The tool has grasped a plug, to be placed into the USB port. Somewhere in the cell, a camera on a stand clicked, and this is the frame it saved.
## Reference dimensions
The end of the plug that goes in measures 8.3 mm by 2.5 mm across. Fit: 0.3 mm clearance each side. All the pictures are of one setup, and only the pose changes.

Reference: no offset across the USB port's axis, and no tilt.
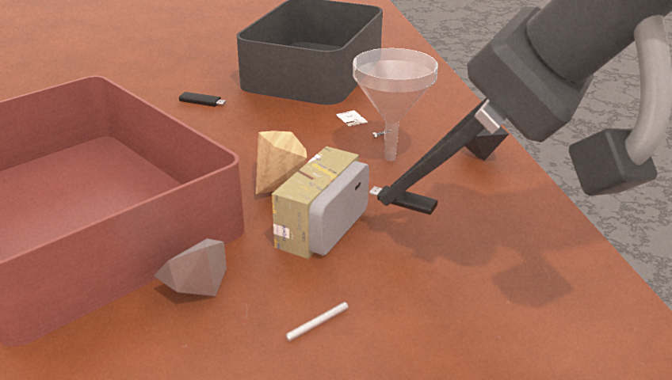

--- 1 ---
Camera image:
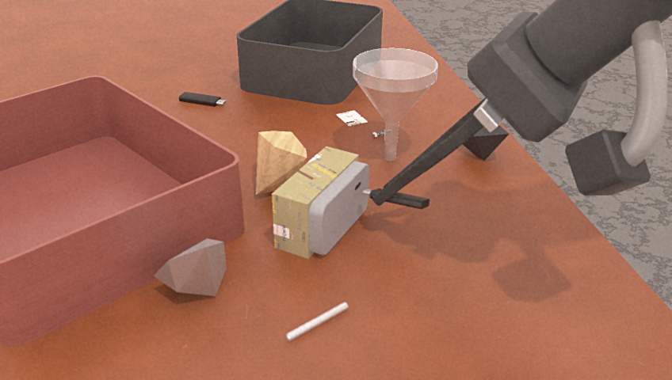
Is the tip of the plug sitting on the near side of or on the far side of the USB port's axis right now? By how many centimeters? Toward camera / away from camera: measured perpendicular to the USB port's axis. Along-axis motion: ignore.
0.13 cm to the far side
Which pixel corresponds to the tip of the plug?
[365, 191]
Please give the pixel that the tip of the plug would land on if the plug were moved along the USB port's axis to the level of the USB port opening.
[357, 189]

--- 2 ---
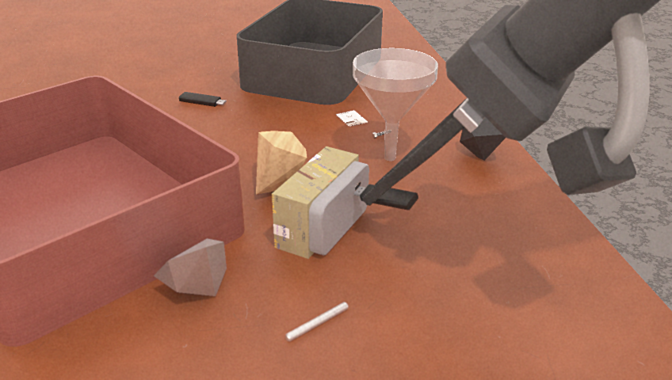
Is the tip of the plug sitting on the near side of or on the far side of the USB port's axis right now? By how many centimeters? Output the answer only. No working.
0.24 cm to the near side
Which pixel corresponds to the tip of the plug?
[357, 190]
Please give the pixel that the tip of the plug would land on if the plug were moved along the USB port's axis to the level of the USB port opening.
[355, 190]

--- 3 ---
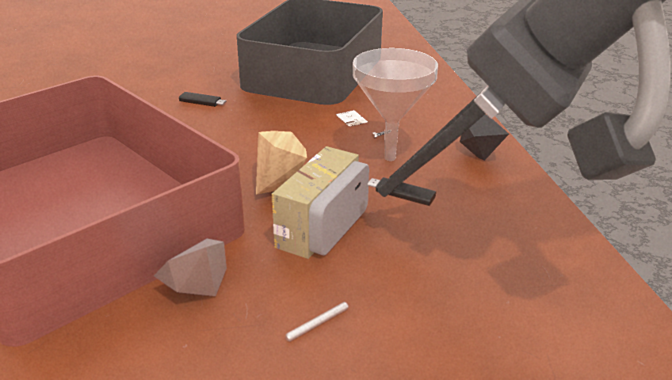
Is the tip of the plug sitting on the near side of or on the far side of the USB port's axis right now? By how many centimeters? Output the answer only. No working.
0.16 cm to the near side
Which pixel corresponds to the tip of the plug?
[369, 181]
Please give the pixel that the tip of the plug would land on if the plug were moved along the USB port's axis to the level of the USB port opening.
[359, 178]
